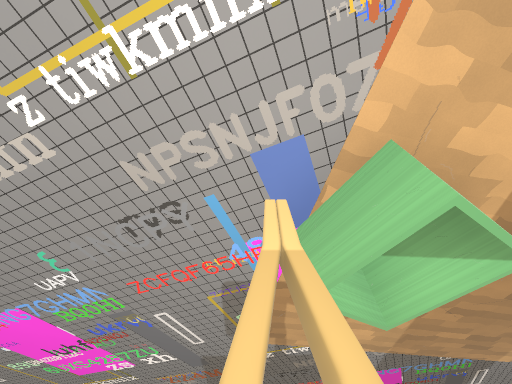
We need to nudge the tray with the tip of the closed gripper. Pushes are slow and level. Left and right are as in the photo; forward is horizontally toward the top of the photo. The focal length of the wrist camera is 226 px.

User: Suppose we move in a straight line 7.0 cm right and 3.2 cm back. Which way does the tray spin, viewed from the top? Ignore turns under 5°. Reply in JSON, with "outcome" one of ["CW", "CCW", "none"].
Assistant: {"outcome": "CW"}

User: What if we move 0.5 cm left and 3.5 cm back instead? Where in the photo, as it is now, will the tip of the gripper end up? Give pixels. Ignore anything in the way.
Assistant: (263, 259)
